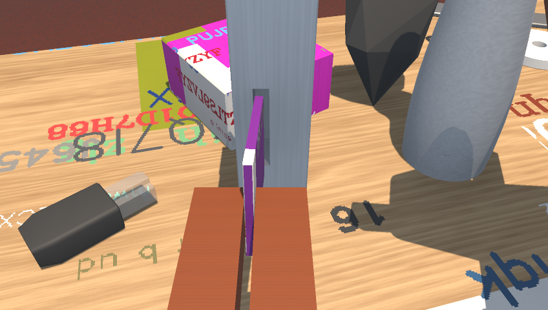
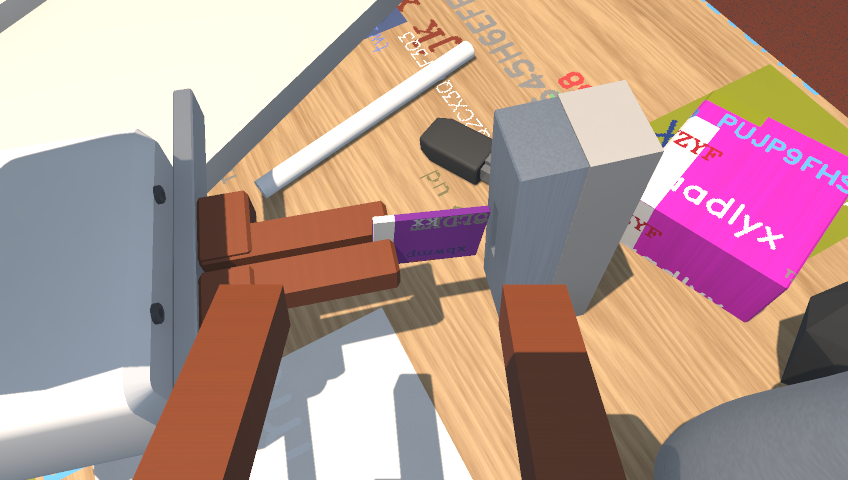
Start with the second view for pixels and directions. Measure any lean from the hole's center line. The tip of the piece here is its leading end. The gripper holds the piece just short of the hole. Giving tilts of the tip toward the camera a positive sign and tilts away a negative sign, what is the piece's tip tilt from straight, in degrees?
-7°
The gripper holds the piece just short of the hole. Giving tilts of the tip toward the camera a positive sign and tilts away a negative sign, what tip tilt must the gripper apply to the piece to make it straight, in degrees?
+7°
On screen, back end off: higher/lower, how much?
Higher, 6°
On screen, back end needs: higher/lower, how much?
Lower, 6°
